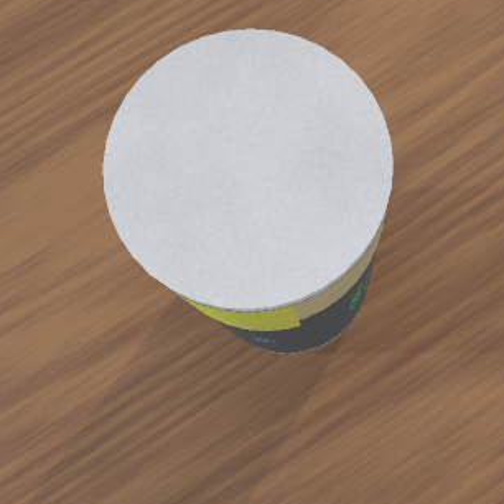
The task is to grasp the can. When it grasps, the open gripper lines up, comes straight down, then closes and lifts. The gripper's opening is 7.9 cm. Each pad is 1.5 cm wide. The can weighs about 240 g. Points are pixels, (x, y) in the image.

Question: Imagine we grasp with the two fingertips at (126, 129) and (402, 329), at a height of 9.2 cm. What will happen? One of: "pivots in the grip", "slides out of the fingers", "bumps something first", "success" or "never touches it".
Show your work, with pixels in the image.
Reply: Way in: clear.
The fingers overlap it by 4.2 cm from their tips.
Width at the pads: 5.2 cm
Once gripped, the pads press on it head-on.
Weight: about 240 g
Center of mass: (274, 234), 0.3 cm horizontally from the middle of where it's gripped
The pads can hold that.
Answer: success
